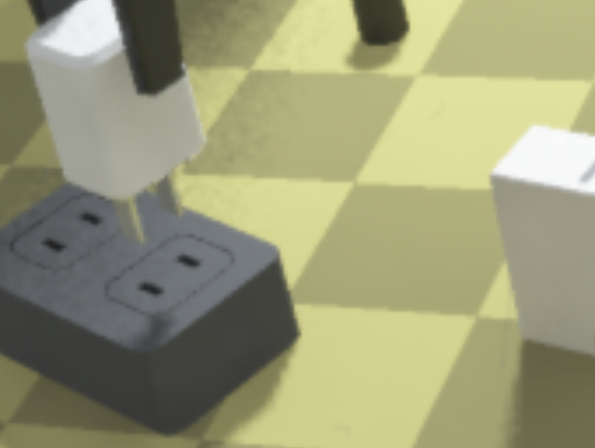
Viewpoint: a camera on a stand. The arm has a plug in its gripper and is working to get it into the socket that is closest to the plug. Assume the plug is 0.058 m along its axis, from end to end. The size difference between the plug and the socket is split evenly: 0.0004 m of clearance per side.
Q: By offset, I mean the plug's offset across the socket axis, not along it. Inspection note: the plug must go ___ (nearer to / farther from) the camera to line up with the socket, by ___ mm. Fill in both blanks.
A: Farther from, 4.5 mm
